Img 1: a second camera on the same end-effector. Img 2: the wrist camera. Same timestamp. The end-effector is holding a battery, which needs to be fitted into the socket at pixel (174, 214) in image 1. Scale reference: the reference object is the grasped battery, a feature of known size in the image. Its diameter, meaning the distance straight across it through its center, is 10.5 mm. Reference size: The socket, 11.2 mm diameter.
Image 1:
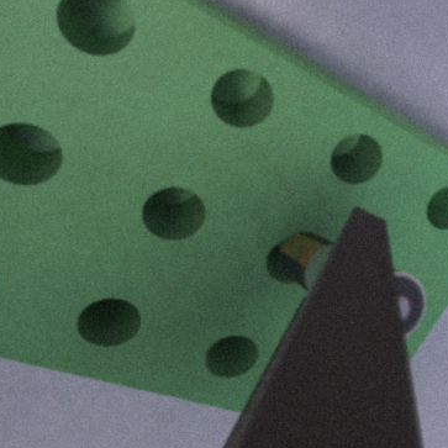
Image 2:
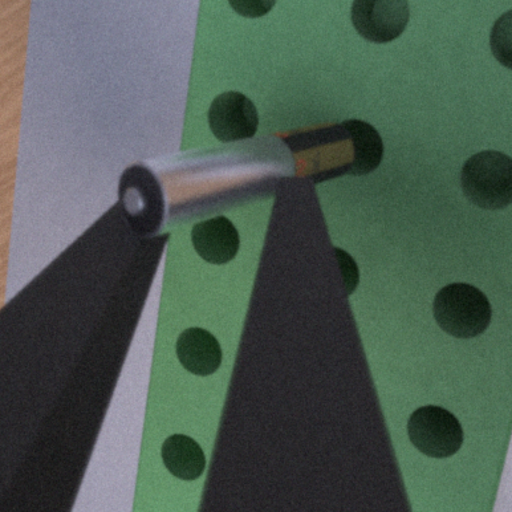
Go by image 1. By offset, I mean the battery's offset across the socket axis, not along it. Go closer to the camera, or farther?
Closer.
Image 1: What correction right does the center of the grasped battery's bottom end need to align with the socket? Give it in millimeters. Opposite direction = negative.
-21.4
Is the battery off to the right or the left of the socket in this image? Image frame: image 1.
The right
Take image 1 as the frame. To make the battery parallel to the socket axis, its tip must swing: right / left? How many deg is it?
10° right
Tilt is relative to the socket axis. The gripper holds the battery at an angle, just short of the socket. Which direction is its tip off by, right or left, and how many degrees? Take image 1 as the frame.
Left, 10 degrees
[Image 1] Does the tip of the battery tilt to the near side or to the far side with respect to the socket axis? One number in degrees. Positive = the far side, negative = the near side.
16
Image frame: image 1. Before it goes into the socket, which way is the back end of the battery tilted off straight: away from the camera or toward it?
The back end is tilted 16° toward the camera.
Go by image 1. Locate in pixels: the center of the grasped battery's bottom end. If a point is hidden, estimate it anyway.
[302, 256]
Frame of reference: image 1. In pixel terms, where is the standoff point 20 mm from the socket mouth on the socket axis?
[177, 265]
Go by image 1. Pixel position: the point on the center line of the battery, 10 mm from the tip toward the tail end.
[318, 265]
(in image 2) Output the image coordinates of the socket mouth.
[332, 273]
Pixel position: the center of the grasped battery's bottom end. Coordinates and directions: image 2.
[333, 149]
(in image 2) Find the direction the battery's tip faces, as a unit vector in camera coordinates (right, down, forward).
[0.58, -0.10, 0.81]
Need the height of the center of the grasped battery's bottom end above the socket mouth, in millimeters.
3.7
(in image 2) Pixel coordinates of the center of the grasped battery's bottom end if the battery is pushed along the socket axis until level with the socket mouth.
[339, 145]
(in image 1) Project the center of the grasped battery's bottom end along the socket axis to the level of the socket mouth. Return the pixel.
[299, 248]
